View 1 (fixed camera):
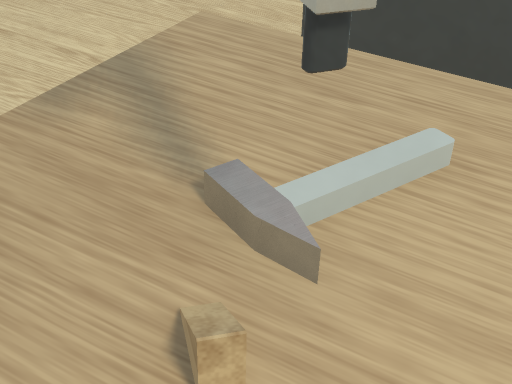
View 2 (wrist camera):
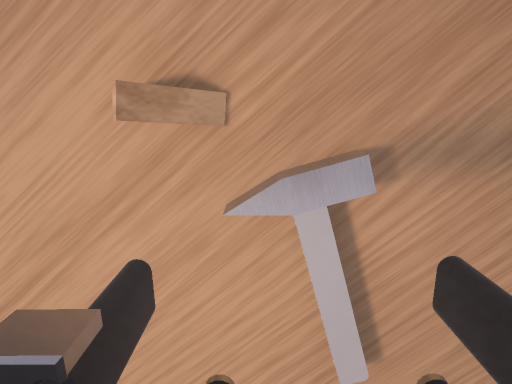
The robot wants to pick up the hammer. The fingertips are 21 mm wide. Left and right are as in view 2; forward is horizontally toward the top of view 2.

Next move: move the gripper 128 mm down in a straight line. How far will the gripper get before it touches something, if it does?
About 119 mm
